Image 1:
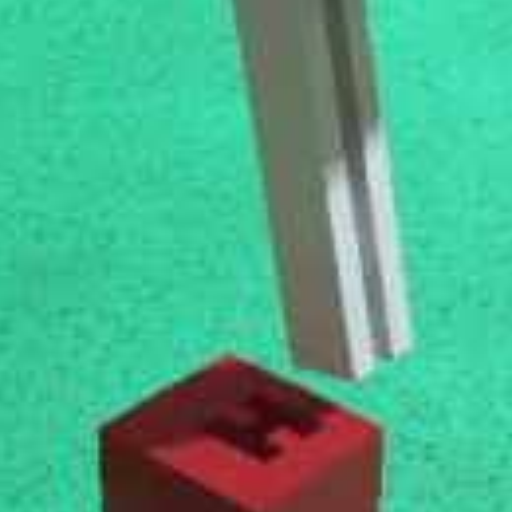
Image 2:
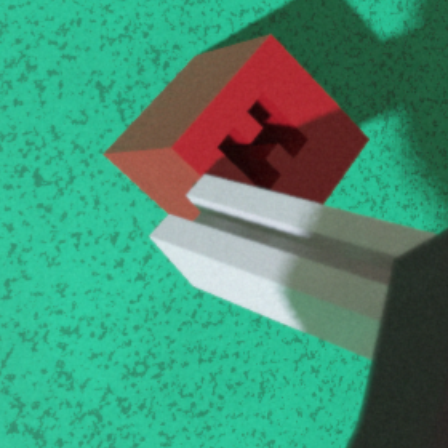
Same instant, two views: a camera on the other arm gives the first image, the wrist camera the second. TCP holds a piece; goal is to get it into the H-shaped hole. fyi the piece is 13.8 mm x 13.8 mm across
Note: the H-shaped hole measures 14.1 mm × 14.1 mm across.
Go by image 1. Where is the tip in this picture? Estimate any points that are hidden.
(352, 360)
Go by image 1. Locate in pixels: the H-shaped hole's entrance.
(261, 426)
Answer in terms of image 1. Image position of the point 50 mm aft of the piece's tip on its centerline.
(306, 55)
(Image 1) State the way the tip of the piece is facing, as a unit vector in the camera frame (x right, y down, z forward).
[0.17, 0.91, 0.37]
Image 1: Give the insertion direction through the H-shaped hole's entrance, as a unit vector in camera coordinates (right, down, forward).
[0.00, 0.85, 0.52]
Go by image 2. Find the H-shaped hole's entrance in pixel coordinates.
(264, 143)
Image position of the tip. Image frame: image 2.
(196, 228)
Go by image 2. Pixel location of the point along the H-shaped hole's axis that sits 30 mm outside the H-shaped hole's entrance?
(344, 136)
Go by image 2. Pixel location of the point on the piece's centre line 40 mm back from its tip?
(342, 277)
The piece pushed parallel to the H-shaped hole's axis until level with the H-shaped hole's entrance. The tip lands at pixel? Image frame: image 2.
(190, 228)
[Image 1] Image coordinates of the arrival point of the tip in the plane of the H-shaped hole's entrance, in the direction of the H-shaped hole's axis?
(351, 375)
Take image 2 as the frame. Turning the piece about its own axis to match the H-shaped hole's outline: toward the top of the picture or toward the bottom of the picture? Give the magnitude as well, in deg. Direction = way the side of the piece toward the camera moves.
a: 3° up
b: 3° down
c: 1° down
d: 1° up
b
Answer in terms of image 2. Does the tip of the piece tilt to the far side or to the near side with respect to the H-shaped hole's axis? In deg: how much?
Near side, 10°
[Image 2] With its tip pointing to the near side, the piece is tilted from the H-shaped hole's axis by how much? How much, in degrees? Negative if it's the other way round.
10
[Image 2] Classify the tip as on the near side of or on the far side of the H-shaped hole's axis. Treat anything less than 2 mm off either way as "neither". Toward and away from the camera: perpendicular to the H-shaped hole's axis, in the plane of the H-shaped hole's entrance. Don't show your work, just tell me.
Near side
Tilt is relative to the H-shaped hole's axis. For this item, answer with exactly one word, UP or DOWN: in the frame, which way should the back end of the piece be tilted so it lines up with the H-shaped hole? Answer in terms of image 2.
UP
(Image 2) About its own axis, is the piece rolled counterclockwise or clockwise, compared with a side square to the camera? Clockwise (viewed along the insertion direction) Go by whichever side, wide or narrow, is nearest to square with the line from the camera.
Clockwise
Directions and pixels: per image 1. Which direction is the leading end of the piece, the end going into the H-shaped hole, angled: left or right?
right
